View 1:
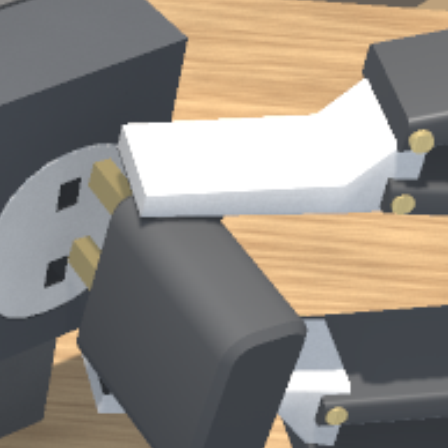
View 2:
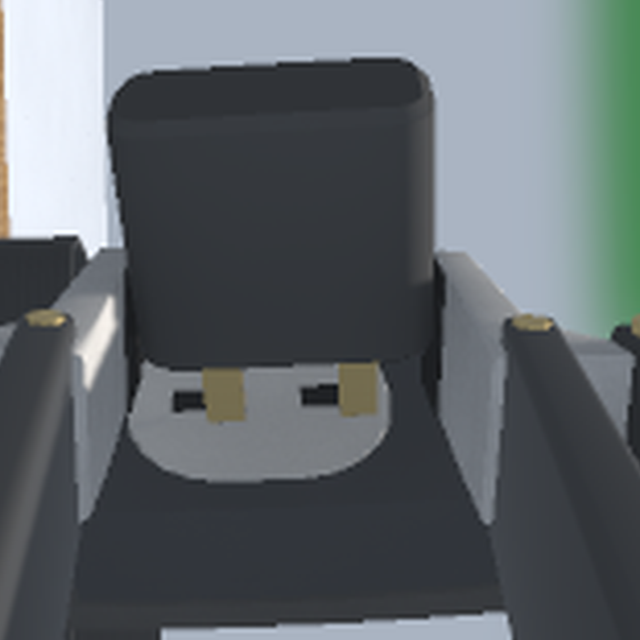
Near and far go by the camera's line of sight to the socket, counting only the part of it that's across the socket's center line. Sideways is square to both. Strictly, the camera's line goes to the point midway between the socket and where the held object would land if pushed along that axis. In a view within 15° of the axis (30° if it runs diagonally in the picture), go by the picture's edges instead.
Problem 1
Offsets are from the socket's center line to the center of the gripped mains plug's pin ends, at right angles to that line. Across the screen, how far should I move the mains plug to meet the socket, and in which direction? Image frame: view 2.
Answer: 5.8 mm to the left
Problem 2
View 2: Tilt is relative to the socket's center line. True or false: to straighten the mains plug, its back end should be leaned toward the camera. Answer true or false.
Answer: true
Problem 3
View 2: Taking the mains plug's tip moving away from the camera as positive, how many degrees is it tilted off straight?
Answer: -5°
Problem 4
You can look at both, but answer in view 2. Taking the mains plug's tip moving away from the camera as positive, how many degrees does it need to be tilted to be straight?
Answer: 5°
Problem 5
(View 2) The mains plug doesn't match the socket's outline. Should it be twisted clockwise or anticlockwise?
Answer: anticlockwise
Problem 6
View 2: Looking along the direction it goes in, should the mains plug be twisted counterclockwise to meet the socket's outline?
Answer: Yes.
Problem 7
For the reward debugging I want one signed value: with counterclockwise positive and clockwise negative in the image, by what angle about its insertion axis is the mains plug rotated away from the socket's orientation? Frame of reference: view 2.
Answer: -3°
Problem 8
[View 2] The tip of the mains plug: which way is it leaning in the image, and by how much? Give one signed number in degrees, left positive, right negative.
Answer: -3°
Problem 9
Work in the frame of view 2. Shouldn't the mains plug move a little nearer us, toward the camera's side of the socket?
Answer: No
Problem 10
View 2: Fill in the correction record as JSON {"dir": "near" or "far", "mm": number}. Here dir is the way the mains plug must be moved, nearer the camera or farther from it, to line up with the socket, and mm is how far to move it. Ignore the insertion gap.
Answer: {"dir": "far", "mm": 4.6}
